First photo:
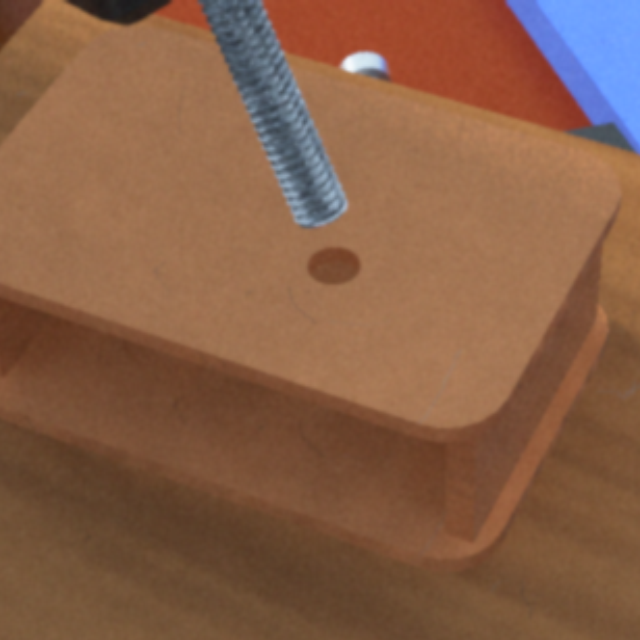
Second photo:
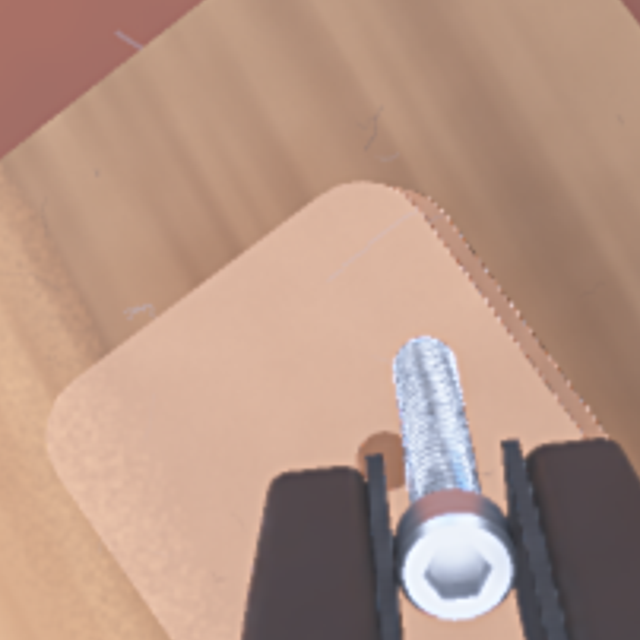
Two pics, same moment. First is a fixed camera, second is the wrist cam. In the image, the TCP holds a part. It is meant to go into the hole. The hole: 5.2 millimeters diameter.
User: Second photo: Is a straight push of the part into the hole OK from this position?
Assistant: No. Tilt the part's tail end 10.3 degrees to the left and 20.6 degrees toward the top of the picture, pivoting on its tip. Move the part 5 mm to the left and 10 mm toward the bottom of the picture. Then slide it straight in.
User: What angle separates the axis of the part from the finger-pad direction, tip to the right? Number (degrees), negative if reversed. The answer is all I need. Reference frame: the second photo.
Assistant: 0.0
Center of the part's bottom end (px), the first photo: (322, 214)
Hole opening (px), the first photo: (334, 265)
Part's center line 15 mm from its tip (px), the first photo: (258, 66)
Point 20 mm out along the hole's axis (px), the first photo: (325, 106)
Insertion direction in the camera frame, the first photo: [0.02, 0.62, 0.78]
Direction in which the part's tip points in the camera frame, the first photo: [0.35, 0.74, 0.58]
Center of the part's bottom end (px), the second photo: (424, 364)
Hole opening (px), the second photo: (385, 461)
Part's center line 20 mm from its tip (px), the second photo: (443, 482)
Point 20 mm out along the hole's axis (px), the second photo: (349, 488)
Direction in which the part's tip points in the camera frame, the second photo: [0.01, -0.38, 0.93]
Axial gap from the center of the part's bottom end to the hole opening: 17 mm
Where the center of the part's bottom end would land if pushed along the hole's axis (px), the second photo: (448, 352)
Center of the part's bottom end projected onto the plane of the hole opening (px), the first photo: (330, 348)
